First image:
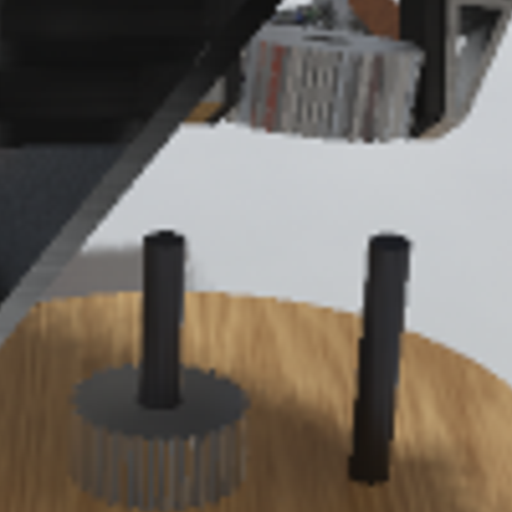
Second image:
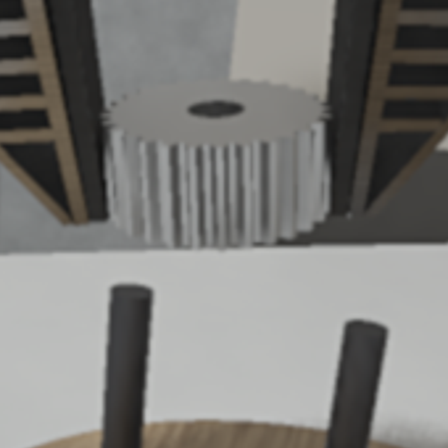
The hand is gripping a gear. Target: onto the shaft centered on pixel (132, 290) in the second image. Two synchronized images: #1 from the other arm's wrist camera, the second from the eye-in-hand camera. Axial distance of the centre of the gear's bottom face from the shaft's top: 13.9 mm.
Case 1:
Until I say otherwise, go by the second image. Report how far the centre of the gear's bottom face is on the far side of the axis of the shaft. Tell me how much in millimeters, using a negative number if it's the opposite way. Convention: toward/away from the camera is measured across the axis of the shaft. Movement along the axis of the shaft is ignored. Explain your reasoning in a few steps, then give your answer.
The second image: bottom at [218, 202], shaft at [132, 290]
The first image: bottom at [312, 124], shaft at [389, 241]
Let g be the gap along the axis, d the offset away from the second image's camera, and s the offset to the right in the second image
s ≈ 9.1 mm
In the second image it looks 10.5 mm out along the axis: 0.94 g + 0.33 d - 0.01 s = 10.5
In the first image it looks 14.4 mm out along the axis: 0.92 g - 0.36 d - 0.12 s = 14.4
Solving: g = 13.9 mm, d = -7.5 mm
So: -7.5
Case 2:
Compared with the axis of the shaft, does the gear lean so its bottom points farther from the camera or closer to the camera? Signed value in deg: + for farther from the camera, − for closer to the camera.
9
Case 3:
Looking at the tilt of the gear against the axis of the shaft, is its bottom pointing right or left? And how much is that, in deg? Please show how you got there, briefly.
Bottom at [218, 202]
10 mm back along its center line: [216, 117]
If it were straight, that would be at [228, 114]
The difference has a component of 12.0 px left
At about 9.26 px/mm, that's 12.0 / 9.26 = 1.3 mm
Its back end leans asin(1.3 / 10) = 7° that way, so its bottom points right
So: right, 7°
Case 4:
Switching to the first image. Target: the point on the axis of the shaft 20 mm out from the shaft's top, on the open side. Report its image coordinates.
[403, 93]
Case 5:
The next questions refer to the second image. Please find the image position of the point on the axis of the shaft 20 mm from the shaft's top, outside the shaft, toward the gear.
[145, 129]
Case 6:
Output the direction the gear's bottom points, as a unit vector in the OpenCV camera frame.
[0.01, 0.88, 0.48]
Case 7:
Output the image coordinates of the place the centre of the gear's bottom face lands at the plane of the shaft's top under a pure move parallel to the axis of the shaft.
[206, 318]
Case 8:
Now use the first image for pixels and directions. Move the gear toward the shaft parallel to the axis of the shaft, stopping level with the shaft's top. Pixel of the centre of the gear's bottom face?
[305, 224]
